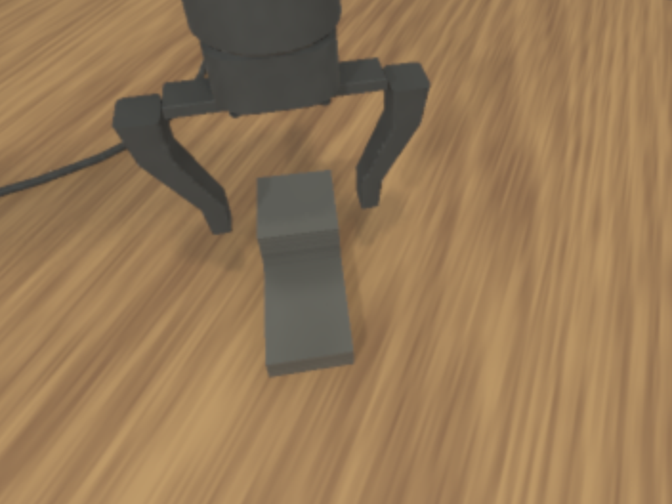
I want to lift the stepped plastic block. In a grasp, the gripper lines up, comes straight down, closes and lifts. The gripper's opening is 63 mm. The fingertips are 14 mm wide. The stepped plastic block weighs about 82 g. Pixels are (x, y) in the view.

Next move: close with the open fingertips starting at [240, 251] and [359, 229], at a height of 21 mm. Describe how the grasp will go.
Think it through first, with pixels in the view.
Way in: clear.
The fingers overlap it by 14 mm from their tips.
Width at the pads: 40 mm
Once gripped, the pads press on it head-on.
Weight: about 82 g
Center of mass: [301, 249], 2 mm horizontally from the middle of where it's gripped
The pads can hold that.
Answer: It's held firmly, and lifts cleanly.
